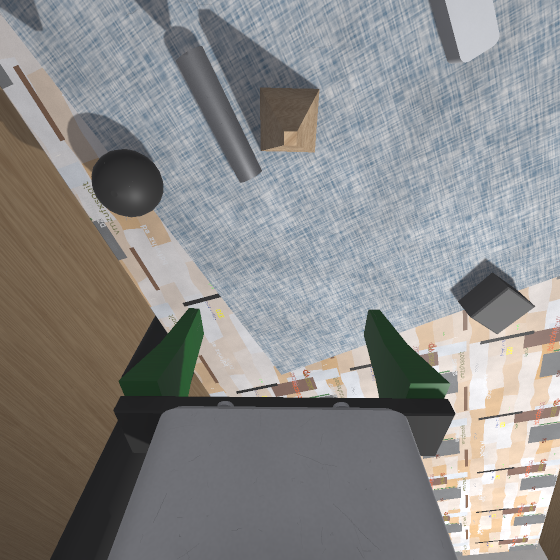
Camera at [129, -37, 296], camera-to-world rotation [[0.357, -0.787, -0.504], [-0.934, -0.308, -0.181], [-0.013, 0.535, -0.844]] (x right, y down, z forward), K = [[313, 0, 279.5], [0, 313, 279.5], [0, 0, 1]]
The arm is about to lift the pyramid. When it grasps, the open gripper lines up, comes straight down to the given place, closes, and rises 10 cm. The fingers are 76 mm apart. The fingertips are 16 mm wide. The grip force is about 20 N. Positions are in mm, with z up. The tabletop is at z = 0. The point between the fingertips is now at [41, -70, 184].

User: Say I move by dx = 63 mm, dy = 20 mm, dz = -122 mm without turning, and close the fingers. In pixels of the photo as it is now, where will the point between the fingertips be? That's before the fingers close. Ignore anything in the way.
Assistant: [291, 130]

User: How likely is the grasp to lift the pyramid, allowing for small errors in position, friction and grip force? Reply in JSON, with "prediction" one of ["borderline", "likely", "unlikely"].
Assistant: {"prediction": "likely"}

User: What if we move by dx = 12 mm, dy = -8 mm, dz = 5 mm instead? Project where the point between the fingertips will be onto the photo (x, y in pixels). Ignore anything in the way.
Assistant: [311, 313]

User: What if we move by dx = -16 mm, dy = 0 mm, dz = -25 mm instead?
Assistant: [273, 313]
